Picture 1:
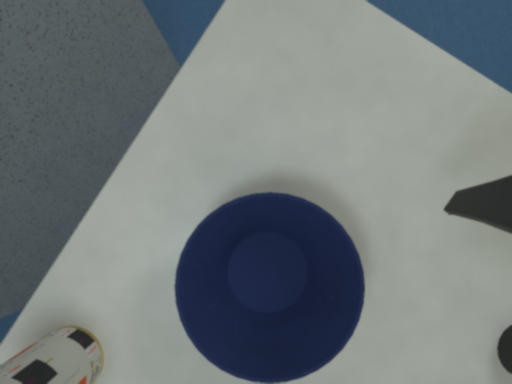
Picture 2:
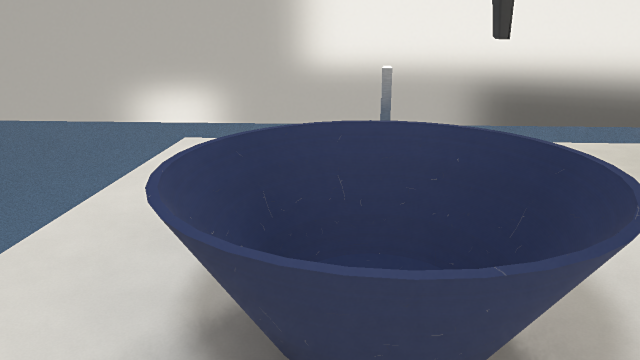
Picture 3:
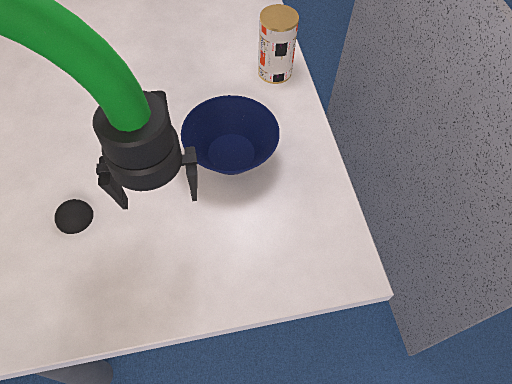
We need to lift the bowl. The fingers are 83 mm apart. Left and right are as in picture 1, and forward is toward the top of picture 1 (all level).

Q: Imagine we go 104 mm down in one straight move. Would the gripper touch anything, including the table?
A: Yes.
